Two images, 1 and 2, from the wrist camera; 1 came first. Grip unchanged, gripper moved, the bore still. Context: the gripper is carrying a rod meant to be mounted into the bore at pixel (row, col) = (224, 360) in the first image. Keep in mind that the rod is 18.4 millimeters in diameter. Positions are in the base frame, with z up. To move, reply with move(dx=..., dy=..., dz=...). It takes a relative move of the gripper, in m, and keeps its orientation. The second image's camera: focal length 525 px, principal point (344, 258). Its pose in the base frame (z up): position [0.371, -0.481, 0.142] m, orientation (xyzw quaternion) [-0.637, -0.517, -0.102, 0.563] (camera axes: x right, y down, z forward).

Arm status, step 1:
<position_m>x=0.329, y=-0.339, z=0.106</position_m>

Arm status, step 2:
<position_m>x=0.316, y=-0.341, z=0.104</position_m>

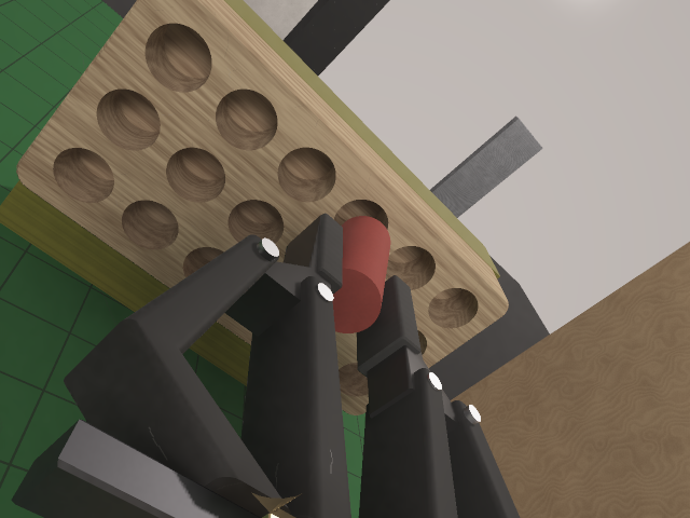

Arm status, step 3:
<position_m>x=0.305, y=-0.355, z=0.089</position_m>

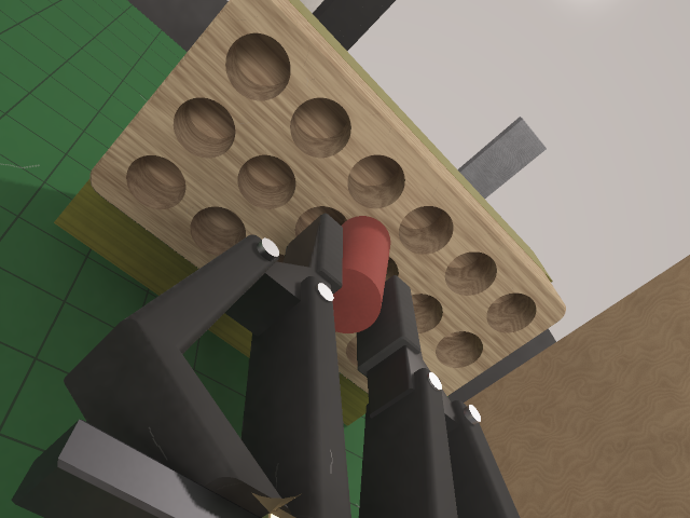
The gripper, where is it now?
x=0.305, y=-0.355, z=0.089
